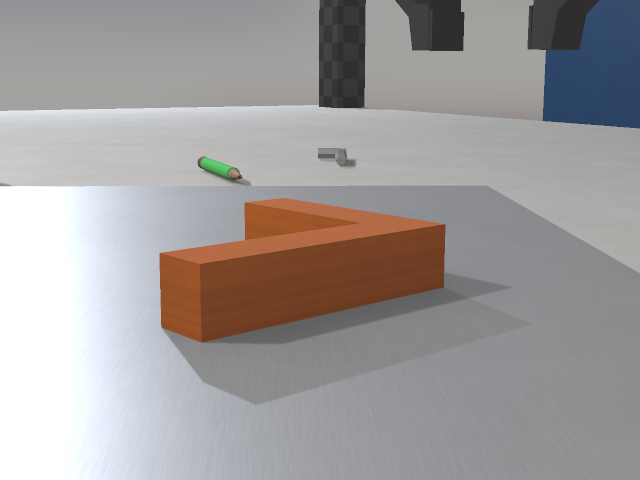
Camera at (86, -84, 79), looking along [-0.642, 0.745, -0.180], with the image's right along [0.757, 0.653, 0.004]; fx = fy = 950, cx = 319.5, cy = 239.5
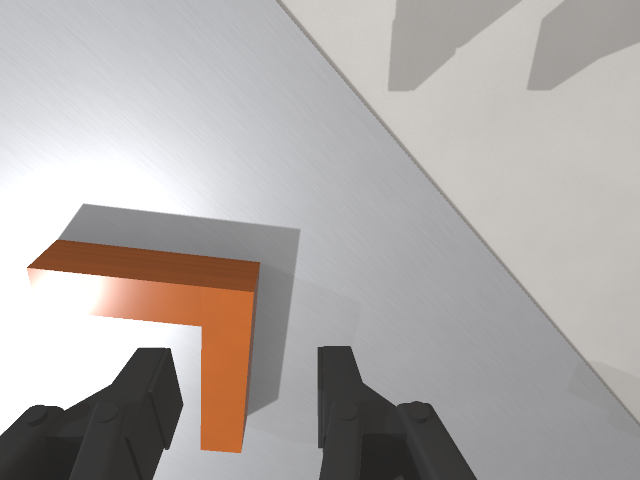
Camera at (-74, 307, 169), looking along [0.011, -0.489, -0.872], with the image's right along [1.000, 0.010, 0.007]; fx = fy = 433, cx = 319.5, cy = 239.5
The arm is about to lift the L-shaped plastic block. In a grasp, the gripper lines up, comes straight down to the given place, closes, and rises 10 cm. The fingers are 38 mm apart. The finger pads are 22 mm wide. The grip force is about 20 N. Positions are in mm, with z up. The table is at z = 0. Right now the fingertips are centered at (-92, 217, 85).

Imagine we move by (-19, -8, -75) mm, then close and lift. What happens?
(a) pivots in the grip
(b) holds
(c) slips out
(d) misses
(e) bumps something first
e

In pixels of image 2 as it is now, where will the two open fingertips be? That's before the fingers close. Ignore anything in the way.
(184, 256) and (273, 255)
